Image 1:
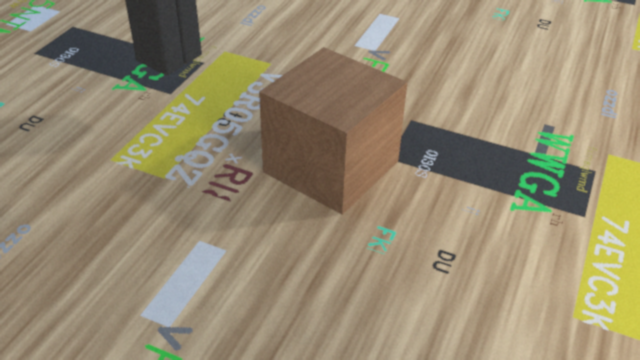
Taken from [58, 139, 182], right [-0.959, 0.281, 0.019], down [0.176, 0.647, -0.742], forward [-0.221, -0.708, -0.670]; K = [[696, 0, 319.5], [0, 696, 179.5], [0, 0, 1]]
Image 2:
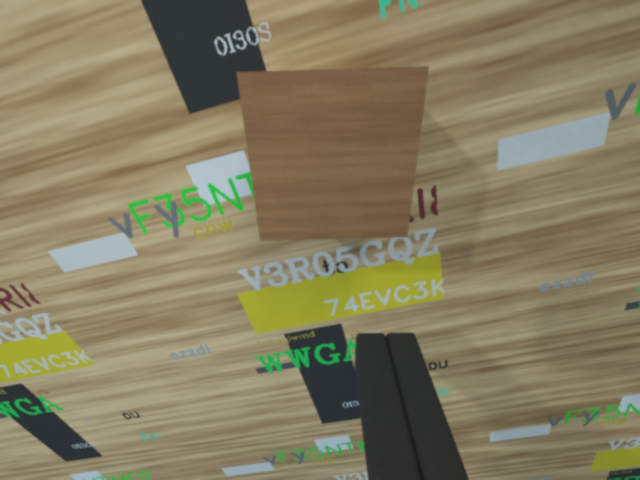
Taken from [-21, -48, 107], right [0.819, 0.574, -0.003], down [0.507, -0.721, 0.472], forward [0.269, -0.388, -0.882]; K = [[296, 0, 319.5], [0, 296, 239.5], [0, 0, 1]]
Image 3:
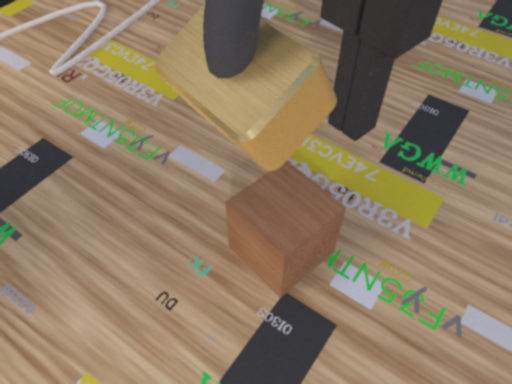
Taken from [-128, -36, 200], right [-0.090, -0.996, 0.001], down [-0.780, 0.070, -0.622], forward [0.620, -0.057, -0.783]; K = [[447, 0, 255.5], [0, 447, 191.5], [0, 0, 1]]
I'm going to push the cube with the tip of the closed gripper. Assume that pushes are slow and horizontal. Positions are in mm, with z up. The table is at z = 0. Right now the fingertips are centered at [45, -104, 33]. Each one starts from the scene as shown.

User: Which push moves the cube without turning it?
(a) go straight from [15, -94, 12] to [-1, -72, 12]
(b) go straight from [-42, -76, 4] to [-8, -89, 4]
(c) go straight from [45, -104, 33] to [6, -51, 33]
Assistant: (a)

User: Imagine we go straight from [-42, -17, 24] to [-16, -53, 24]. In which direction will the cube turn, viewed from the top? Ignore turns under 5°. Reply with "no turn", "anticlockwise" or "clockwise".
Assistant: no turn

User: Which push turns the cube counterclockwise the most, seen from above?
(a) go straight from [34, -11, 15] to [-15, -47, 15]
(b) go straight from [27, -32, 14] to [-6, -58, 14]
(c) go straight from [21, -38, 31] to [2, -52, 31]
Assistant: (a)

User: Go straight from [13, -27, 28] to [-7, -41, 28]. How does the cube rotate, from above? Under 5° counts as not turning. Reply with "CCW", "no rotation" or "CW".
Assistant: CCW

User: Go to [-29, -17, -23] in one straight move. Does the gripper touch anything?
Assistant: Yes.

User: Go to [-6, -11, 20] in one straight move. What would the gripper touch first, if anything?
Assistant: The cube

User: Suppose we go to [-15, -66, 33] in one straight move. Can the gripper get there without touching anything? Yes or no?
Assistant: No

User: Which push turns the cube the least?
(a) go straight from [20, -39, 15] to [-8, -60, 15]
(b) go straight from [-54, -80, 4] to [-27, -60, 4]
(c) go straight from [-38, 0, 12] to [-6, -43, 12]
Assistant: (a)
